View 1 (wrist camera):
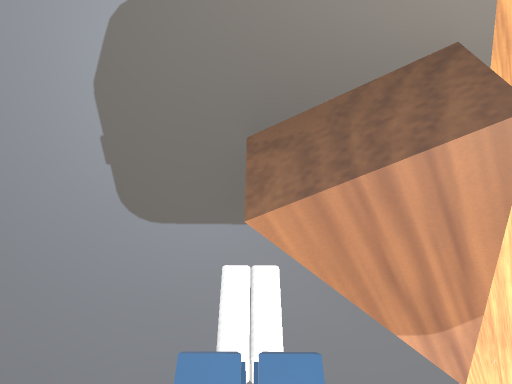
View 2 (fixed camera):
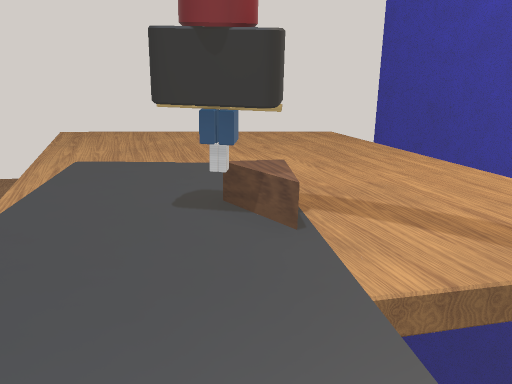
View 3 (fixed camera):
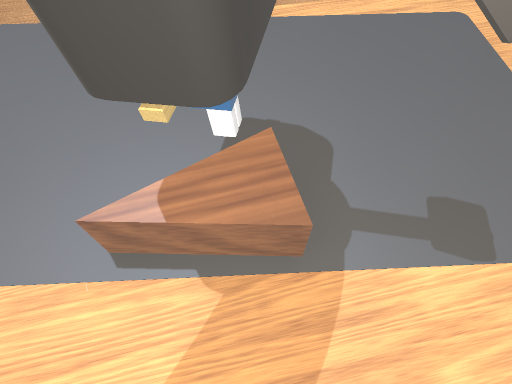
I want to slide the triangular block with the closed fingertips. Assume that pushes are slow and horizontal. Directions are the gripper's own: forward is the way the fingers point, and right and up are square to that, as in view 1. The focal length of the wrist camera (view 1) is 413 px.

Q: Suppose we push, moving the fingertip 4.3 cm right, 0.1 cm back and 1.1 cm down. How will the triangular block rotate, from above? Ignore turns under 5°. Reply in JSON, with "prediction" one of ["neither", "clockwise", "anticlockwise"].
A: {"prediction": "anticlockwise"}
